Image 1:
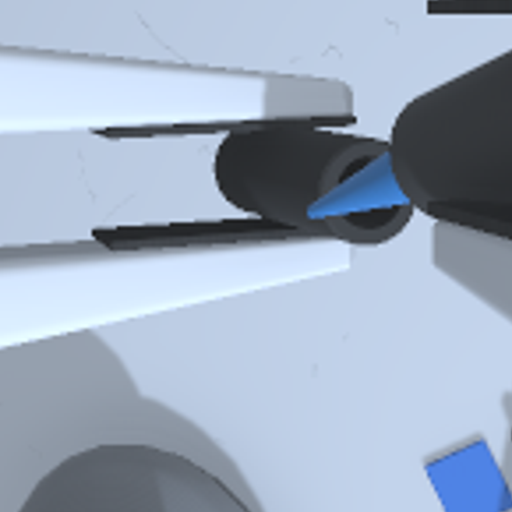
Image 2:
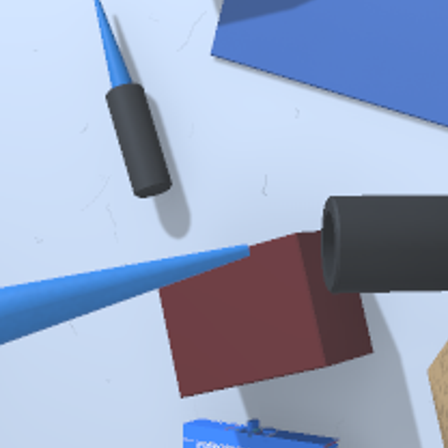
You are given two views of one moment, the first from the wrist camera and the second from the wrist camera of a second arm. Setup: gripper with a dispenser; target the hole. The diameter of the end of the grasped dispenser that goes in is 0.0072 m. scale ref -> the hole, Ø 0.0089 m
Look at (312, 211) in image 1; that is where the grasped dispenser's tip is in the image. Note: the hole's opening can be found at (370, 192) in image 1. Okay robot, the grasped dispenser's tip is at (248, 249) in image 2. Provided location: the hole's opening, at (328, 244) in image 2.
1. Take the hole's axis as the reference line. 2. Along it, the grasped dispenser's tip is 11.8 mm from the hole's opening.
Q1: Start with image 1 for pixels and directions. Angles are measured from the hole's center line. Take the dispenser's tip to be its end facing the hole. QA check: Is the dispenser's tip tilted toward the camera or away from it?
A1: The tip is tilted 4° away from the camera.

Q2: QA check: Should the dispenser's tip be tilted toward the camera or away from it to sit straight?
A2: The tip should be tilted 4° toward the camera.

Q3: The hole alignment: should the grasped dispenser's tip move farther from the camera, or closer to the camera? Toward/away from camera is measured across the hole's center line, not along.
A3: farther

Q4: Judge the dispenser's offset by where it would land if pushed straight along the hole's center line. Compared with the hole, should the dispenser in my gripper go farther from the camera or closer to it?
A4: It should go farther from the camera.
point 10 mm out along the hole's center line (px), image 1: (405, 200)
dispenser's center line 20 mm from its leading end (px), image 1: (384, 182)
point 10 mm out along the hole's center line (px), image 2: (253, 245)
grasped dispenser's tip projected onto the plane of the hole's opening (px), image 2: (346, 248)
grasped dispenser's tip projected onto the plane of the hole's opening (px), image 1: (274, 201)
